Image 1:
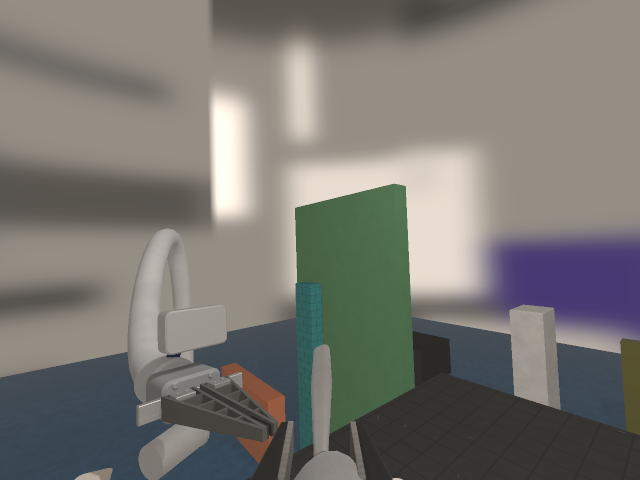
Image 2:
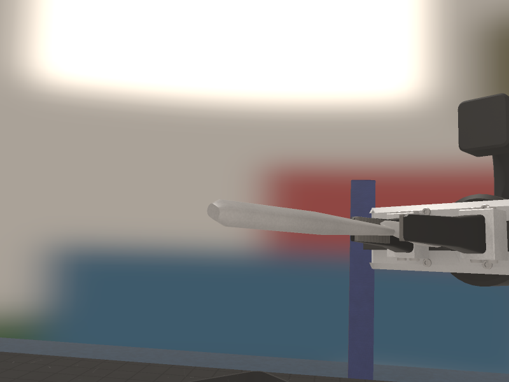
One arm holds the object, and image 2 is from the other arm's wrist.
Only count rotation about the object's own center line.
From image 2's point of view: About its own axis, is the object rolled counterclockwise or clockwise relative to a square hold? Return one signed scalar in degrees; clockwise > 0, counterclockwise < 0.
26

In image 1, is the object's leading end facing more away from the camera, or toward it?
away

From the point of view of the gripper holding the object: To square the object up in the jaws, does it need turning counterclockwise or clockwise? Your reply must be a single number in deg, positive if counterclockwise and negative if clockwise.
-26

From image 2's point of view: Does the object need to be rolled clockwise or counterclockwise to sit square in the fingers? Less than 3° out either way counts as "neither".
counterclockwise
